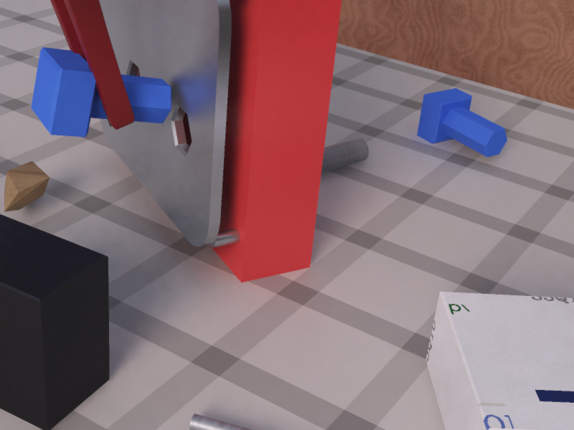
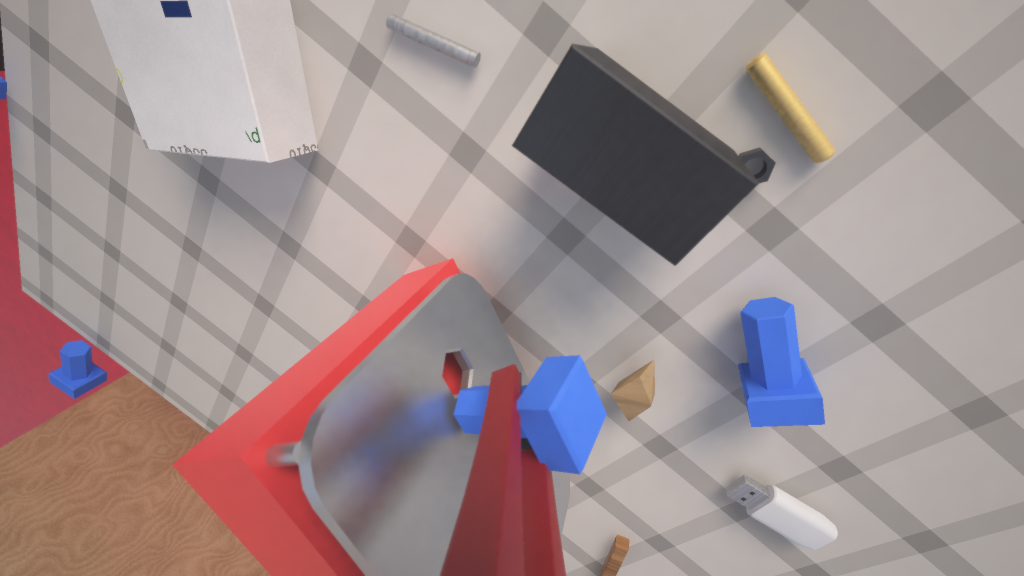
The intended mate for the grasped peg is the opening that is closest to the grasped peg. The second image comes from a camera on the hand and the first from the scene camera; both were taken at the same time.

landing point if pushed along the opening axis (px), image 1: [170, 100]
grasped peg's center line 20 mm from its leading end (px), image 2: [518, 410]
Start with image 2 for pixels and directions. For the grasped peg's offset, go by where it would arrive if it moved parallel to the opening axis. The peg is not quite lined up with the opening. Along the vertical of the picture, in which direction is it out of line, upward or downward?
Downward
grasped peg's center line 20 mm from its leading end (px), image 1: [108, 96]
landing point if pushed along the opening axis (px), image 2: [463, 409]
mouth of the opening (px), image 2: [458, 372]
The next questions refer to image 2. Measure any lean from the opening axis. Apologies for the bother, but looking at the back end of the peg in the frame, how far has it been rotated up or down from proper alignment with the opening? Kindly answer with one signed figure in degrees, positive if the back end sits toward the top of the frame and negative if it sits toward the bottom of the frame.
-7°
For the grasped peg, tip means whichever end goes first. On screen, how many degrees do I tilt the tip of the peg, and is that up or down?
7°, down
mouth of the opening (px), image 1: [181, 130]
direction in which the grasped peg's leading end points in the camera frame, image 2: [-0.79, 0.15, 0.60]
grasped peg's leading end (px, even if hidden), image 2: [469, 408]
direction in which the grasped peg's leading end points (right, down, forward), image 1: [0.84, 0.02, 0.54]
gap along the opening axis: 2.6 mm
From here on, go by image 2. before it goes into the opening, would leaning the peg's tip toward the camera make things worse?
no
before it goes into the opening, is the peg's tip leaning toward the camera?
no
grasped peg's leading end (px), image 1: [163, 101]
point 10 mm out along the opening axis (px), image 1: [153, 134]
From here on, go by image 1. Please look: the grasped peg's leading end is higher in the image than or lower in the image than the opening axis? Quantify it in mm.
10.7 mm higher
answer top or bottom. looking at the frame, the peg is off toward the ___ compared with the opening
top
